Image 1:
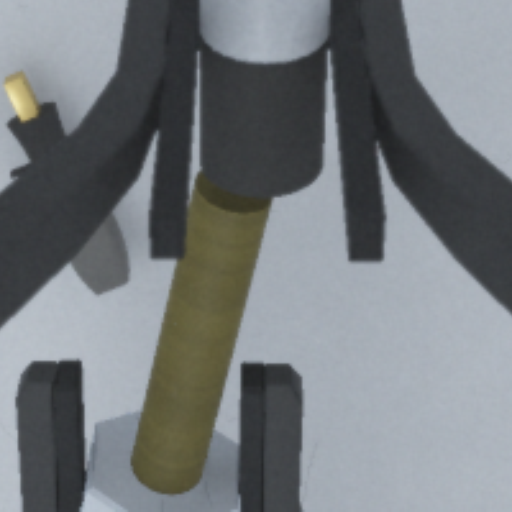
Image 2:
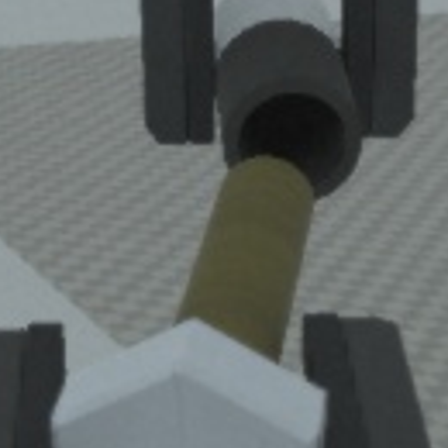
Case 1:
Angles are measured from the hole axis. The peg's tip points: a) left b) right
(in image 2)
b
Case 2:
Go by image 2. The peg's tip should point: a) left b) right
a
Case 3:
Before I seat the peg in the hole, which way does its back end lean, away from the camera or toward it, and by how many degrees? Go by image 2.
Toward the camera, by 2 degrees.
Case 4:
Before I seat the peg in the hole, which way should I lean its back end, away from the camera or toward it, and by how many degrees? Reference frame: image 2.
Away from the camera, by 2 degrees.
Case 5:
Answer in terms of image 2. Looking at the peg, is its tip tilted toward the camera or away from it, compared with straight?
away
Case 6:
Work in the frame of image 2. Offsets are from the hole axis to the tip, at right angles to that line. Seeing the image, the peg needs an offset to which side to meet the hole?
The right
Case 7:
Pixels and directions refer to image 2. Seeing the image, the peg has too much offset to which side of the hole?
The left
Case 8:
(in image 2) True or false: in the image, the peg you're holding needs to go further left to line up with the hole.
False
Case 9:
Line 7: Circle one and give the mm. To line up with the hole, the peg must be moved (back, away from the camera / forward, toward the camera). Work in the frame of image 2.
Forward, toward the camera, 2.3 mm
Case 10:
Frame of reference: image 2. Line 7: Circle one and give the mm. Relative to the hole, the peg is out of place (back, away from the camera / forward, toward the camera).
Back, away from the camera, 2.3 mm
